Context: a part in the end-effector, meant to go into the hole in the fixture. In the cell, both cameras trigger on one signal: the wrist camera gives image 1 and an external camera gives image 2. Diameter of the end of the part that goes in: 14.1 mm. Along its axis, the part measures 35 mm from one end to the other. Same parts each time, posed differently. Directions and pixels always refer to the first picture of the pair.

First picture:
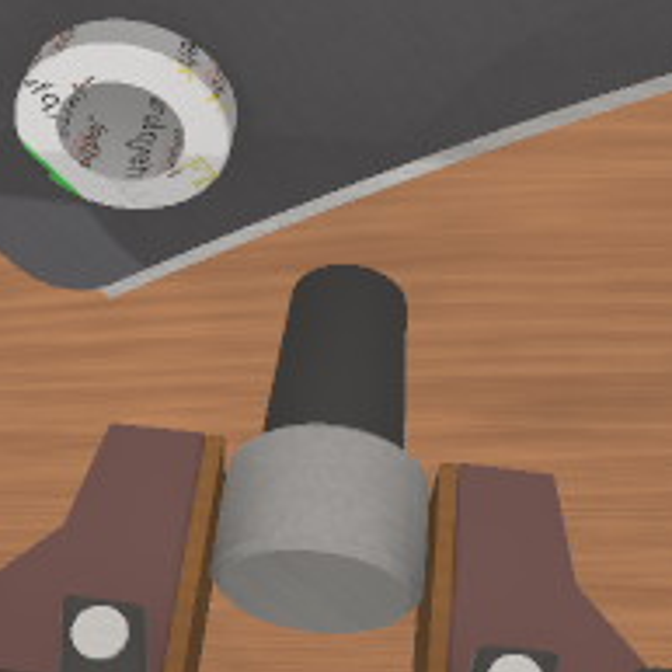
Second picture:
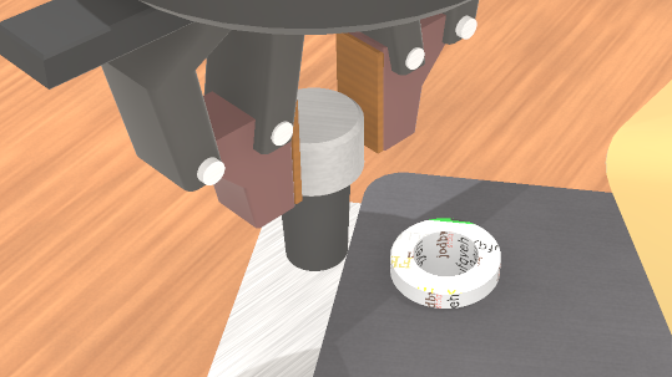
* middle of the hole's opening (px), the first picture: (119, 133)

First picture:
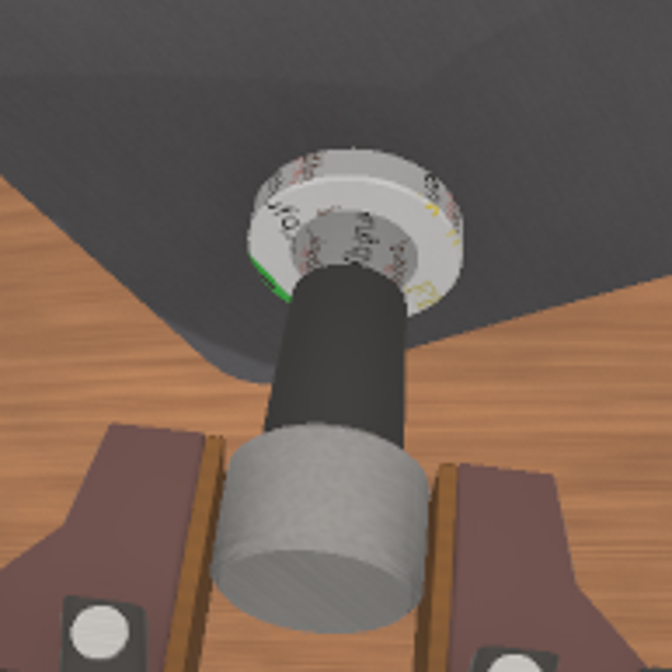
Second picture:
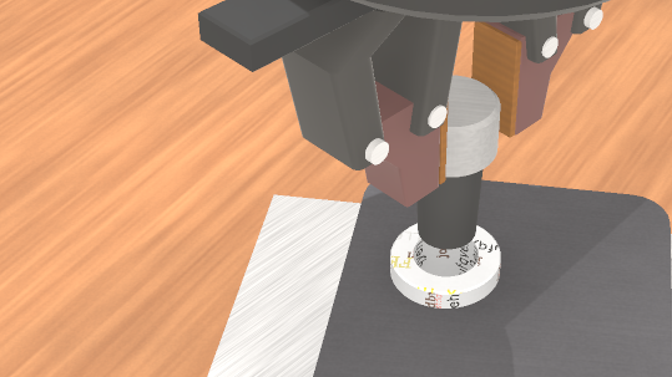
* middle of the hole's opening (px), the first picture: (354, 256)

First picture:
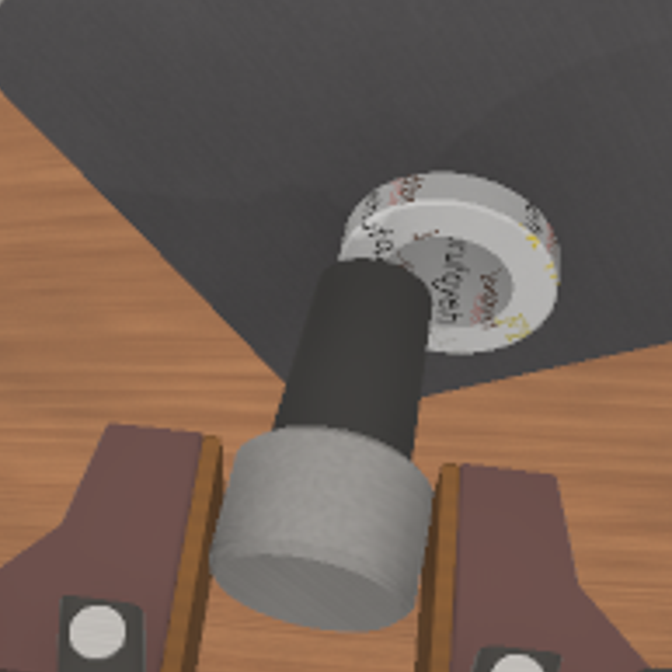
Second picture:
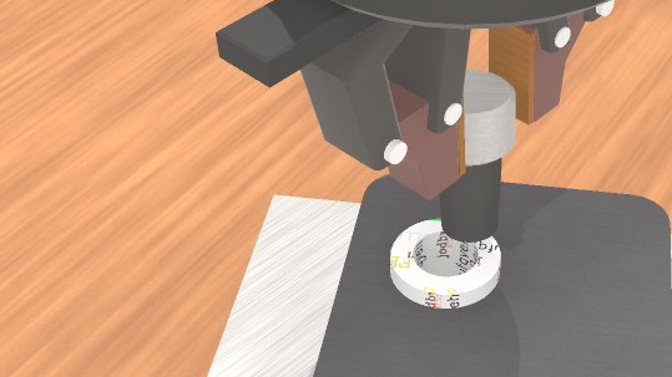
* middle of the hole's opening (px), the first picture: (447, 284)

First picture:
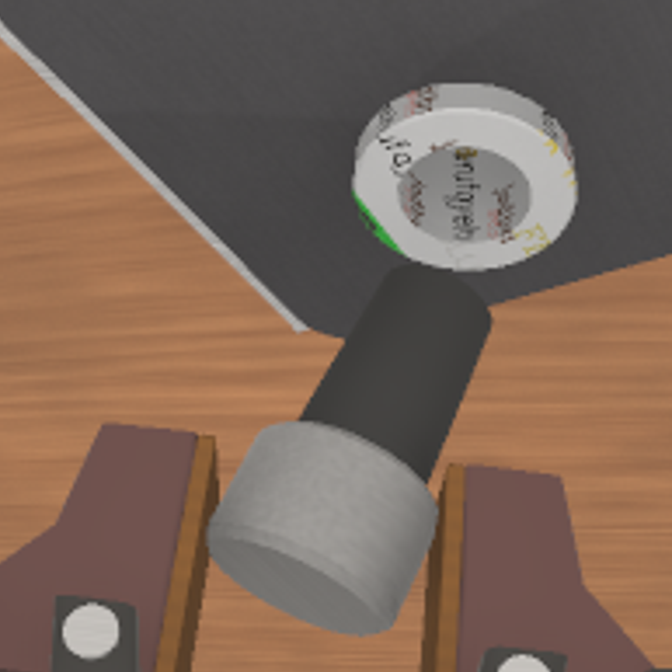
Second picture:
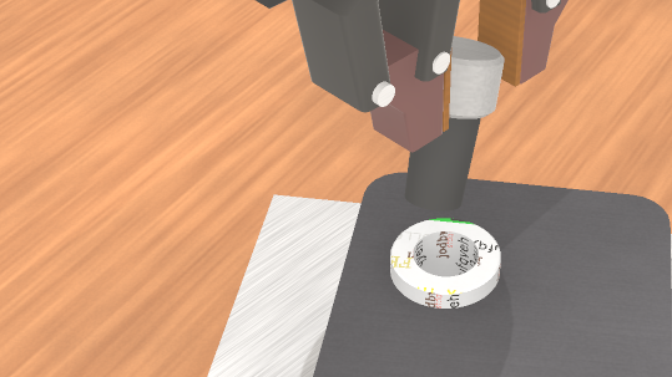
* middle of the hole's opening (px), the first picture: (464, 196)
